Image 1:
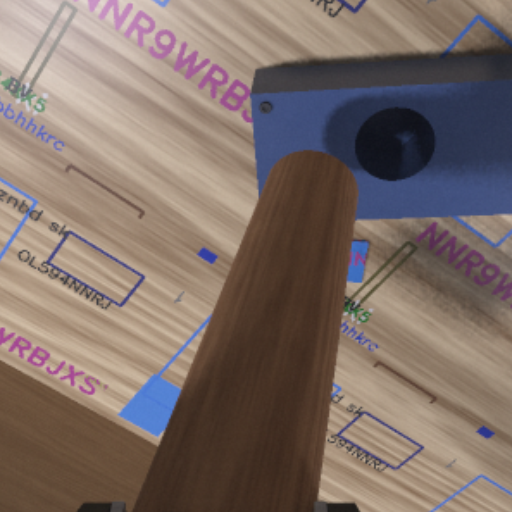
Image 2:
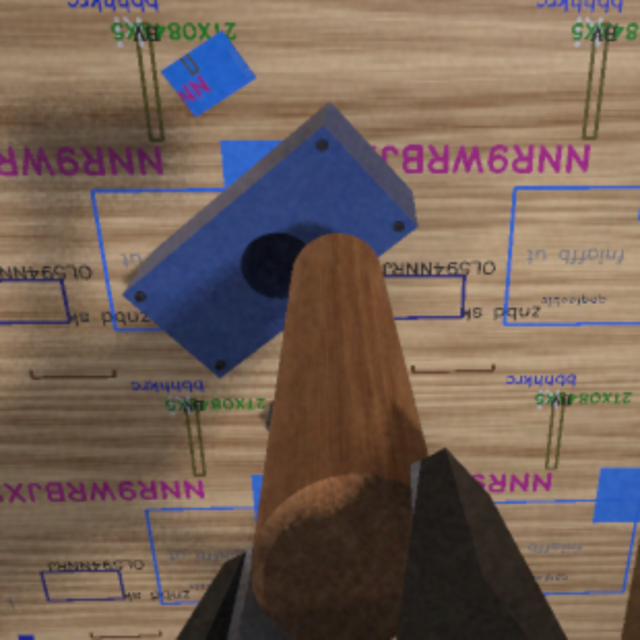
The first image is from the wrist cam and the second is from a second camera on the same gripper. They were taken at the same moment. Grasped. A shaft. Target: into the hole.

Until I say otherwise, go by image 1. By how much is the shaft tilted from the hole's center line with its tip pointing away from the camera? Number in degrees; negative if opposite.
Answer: -2

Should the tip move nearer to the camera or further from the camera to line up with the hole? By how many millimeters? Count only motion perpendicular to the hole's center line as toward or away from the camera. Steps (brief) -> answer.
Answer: Image 1: tip at (312, 187), hole at (394, 145)
Image 2: tip at (337, 274), hole at (278, 266)
Let g be the gap along the axis, d the offset away from image 1's camera, and s the offset to the right in image 1
s ≈ -31.7 mm
In image 1 it looks 3.2 mm out along the axis: 0.41 g + 0.9 d + 0.15 s = 3.2
In image 2 it looks -2.3 mm out along the axis: 0.52 g - 0.3 d + 0.8 s = -2.3
Solving: g = 39.2 mm, d = -9.0 mm
So: 9.0 mm further

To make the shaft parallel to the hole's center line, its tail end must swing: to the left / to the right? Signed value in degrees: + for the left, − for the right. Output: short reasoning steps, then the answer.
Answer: Tip at (312, 187)
50 mm back along its center line: (285, 288)
If it were straight, that would be at (318, 277)
The difference has a component of 35.2 px to the left
At about 3.89 px/mm, that's 35.2 / 3.89 = 9.0 mm
Its tail end leans asin(9.0 / 50) = 10° that way, so its tip points to the right
So: -10
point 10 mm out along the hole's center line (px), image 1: (399, 155)
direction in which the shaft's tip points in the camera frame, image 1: [0.22, -0.47, 0.85]
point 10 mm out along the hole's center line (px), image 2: (274, 279)
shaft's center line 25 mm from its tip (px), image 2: (338, 305)
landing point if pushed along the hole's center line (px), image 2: (342, 223)
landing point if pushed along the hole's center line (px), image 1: (309, 143)
